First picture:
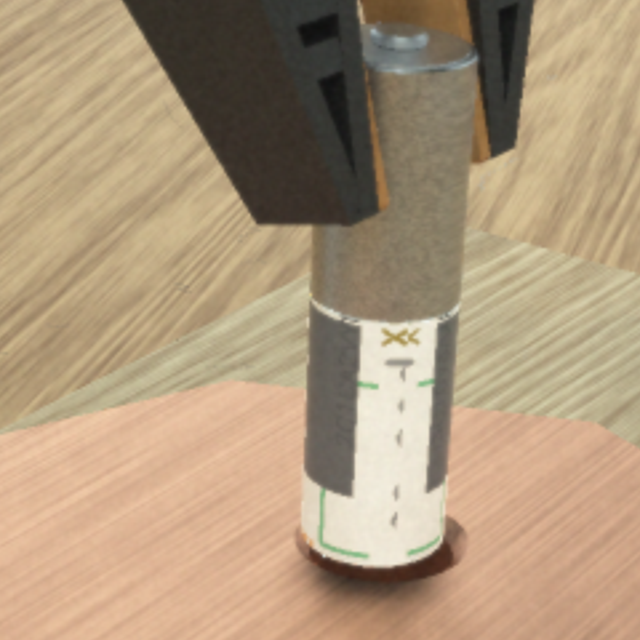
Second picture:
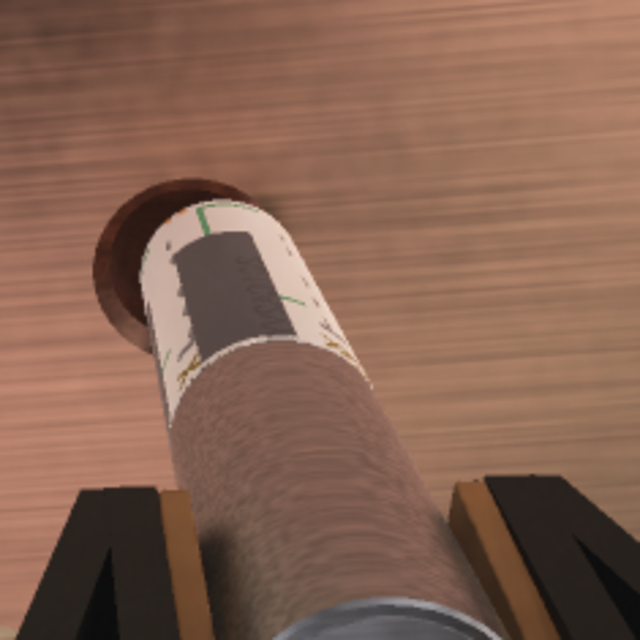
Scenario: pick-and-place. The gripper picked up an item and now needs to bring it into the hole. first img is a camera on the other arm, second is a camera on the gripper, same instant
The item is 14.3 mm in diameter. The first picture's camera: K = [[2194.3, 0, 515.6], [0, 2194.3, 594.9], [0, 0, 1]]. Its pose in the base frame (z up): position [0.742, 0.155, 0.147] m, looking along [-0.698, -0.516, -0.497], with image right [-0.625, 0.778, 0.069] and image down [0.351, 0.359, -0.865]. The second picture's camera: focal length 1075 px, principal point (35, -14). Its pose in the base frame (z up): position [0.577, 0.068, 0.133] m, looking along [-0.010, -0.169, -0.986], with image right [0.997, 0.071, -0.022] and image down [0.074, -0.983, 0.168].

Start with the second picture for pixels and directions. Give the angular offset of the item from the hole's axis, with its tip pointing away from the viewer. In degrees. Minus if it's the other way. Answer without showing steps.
1
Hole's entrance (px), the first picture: (382, 538)
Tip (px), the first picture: (372, 534)
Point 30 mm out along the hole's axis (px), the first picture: (394, 262)
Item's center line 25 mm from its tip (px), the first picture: (384, 304)
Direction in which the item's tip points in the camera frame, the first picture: [-0.08, 0.86, 0.50]
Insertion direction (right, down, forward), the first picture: [-0.07, 0.87, 0.50]
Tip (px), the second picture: (219, 274)
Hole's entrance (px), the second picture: (190, 271)
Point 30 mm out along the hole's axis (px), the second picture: (246, 472)
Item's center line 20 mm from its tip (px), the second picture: (260, 391)
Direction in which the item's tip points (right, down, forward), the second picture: [0.02, -0.15, 0.99]
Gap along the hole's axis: 2 mm
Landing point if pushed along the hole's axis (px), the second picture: (217, 266)
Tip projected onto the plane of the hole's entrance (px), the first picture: (371, 549)
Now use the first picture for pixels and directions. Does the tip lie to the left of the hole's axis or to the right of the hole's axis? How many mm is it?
1 mm left
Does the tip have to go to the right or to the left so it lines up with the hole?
Right
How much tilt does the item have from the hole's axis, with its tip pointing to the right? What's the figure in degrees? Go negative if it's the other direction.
-1
